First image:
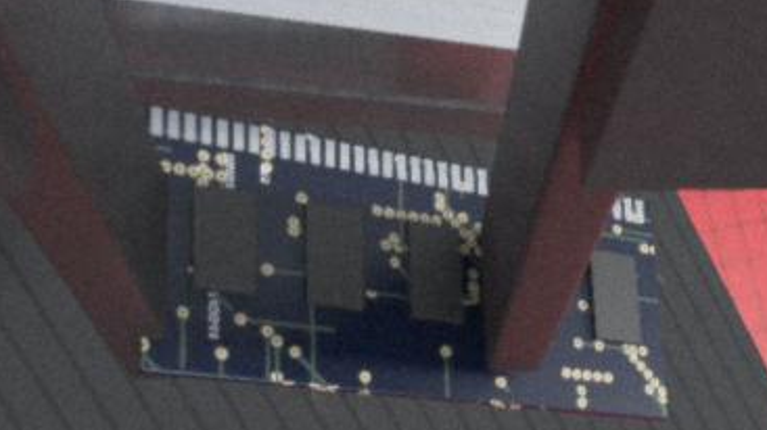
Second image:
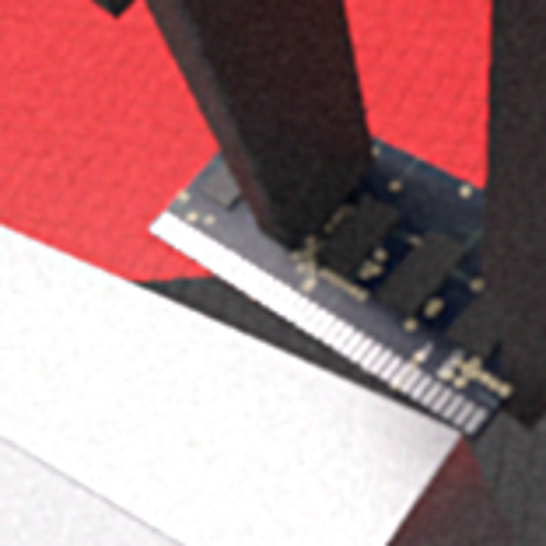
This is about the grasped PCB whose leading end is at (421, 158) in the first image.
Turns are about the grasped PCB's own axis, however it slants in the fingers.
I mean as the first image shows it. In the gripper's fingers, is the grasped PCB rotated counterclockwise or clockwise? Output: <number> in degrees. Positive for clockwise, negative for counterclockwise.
22
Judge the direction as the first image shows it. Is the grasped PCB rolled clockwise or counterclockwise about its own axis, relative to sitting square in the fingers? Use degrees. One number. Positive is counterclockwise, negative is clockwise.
-22
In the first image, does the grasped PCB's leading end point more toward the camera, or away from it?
away
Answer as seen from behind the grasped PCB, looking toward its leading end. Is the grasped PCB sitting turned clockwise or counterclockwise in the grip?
clockwise
